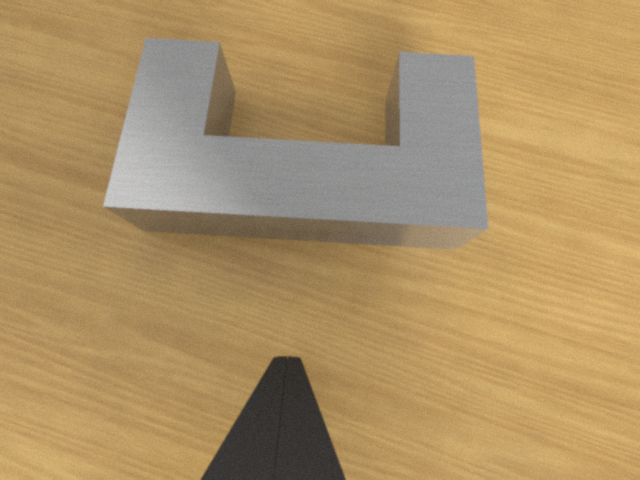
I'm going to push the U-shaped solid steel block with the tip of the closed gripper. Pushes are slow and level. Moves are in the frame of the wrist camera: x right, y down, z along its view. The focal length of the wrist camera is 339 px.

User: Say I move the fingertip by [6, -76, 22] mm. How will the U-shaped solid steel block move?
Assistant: It slides along with almost no turn.
